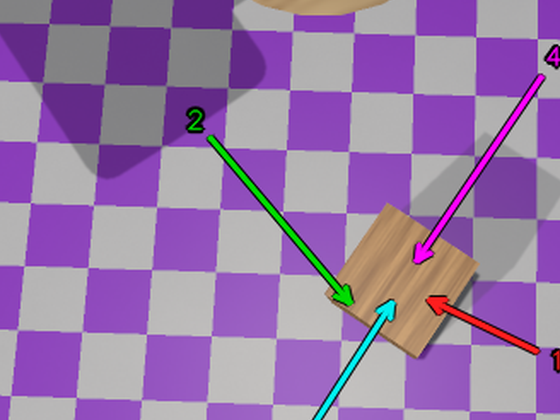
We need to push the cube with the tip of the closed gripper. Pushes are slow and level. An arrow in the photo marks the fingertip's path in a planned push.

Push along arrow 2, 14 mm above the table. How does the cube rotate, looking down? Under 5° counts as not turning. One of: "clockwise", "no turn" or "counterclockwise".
counterclockwise
